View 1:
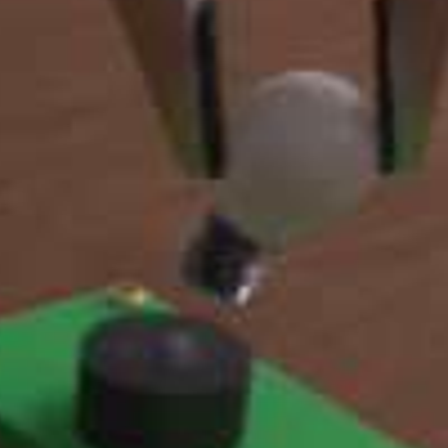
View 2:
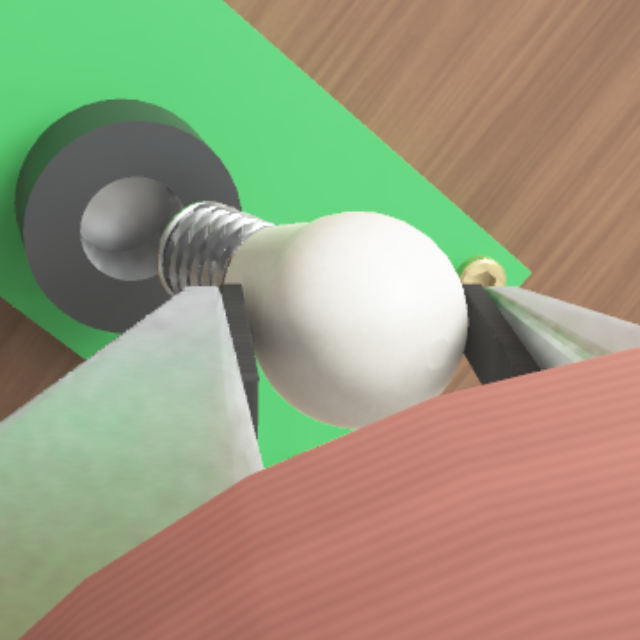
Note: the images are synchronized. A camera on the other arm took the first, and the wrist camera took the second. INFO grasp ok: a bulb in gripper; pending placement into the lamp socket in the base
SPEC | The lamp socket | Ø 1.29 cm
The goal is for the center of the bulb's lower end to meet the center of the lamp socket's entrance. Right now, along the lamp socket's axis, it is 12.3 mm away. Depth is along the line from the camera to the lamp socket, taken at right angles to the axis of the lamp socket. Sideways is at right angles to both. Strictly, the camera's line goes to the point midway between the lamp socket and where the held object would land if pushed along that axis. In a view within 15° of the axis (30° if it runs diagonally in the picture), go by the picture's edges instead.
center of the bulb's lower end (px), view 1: [207, 279]
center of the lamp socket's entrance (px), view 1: [166, 351]
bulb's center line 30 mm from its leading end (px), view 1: [322, 122]
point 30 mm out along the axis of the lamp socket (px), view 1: [183, 165]
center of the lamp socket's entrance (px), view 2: [134, 229]
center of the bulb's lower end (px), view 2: [195, 250]
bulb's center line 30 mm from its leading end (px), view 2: [392, 334]
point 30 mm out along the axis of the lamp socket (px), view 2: [181, 315]
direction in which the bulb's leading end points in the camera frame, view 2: [-0.60, -0.24, 0.76]
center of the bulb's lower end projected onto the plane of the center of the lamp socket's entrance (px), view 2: [175, 219]
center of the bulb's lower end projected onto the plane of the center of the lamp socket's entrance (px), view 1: [200, 353]
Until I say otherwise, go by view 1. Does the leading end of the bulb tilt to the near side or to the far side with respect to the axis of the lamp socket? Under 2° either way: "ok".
far side
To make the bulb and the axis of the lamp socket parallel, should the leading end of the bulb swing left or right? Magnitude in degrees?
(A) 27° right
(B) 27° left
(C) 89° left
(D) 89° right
A
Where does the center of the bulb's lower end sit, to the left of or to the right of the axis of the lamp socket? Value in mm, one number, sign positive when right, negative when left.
5.1
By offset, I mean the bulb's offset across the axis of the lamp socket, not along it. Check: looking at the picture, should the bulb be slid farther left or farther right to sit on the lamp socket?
Farther left
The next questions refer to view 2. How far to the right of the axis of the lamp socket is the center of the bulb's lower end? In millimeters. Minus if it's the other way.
4.8
